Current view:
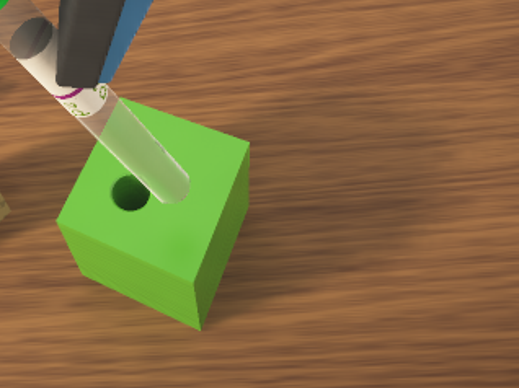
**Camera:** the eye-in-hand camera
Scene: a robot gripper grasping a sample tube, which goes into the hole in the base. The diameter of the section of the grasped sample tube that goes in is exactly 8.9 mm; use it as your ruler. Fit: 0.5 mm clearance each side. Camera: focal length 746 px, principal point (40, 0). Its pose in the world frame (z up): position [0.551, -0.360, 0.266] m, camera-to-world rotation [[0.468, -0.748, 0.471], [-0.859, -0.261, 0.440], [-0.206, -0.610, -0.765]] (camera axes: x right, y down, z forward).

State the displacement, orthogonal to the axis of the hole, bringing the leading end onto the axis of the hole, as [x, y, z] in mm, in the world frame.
[1.9, 14.1, 0.0]
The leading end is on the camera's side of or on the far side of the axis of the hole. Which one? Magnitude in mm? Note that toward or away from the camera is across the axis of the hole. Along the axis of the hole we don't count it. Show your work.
Leading end at (173, 187), hole at (130, 191)
Gap along the axis ≈ 19.4 mm
Pushed straight in, it lands at (178, 219)
Its miss has a component of 36.6 px towards the camera
Scale that way ≈ 3.76 px/mm
Offset = 36.6 / 3.76 = 9.7 mm
Answer: Camera's side, 9.7 mm
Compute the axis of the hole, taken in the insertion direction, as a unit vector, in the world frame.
[0.00, 0.00, -1.00]
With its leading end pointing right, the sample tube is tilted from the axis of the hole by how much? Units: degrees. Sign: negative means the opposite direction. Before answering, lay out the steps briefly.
Leading end at (173, 187)
50 mm back along its center line: (67, 76)
If it were straight, that would be at (153, 70)
The difference has a component of 86.0 px left
At about 5.46 px/mm, that's 86.0 / 5.46 = 15.8 mm
Its rear end leans asin(15.8 / 50) = 18° that way, so its leading end points right
Answer: 18
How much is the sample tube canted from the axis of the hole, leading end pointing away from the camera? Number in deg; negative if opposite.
-6
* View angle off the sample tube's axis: 34 degrees
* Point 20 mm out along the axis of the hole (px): (121, 157)
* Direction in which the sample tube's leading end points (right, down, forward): [0.51, 0.58, 0.64]
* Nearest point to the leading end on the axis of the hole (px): (121, 158)
